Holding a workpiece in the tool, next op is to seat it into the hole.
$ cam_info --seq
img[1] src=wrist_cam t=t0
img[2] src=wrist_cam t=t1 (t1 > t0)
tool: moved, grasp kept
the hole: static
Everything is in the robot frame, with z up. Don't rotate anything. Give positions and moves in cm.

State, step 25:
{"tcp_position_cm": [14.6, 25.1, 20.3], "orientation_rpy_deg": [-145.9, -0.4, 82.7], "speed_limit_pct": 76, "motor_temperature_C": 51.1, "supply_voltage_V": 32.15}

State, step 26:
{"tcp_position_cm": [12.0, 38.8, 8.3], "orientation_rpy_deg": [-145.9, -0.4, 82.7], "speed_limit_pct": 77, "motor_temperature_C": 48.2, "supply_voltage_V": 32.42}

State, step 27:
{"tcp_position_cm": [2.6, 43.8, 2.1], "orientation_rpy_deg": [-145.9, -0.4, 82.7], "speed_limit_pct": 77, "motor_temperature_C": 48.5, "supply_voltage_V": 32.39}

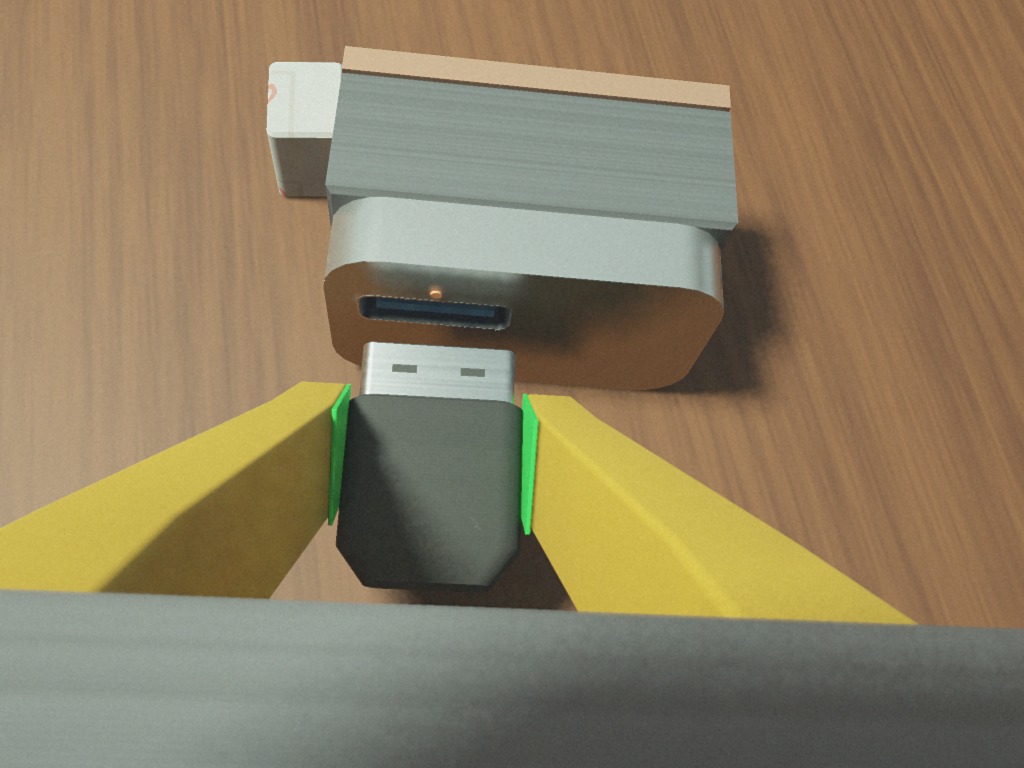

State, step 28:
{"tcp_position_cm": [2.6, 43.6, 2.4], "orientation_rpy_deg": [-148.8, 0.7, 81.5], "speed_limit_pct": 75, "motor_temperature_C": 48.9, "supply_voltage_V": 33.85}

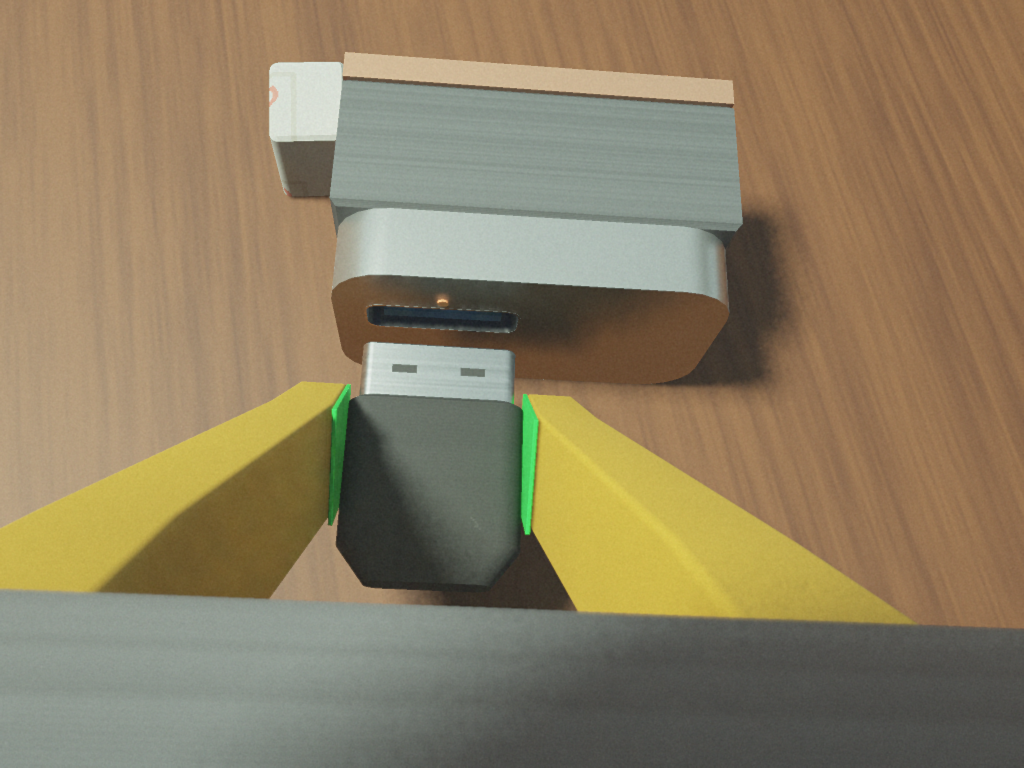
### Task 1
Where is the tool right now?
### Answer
[2.6, 43.6, 2.4]
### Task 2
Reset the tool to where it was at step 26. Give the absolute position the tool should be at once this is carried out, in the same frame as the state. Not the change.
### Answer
[12.0, 38.8, 8.3]
